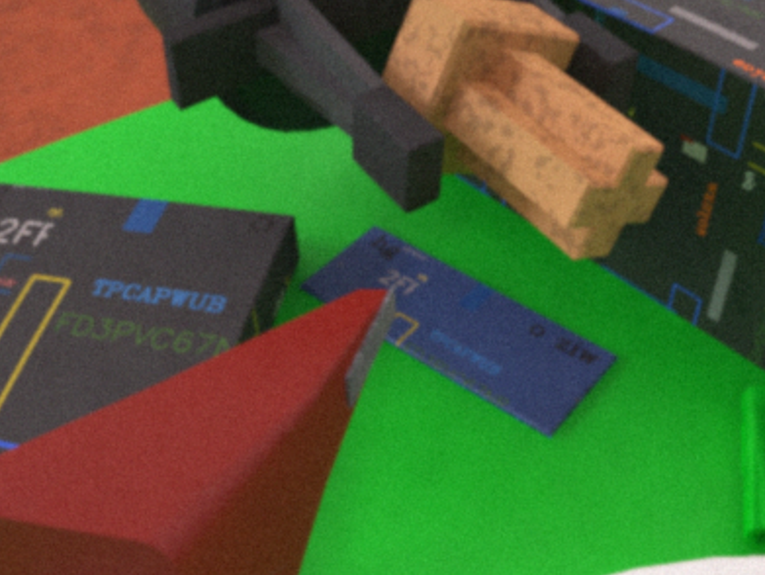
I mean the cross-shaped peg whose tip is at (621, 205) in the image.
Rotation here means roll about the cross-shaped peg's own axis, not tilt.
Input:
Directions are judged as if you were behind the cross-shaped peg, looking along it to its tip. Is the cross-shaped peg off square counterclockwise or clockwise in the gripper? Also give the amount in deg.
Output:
24° counterclockwise

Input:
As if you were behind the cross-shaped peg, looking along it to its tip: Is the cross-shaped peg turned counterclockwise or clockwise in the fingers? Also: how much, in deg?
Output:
24° counterclockwise

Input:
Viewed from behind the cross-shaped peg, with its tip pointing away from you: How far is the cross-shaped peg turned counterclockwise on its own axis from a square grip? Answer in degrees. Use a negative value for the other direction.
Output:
24
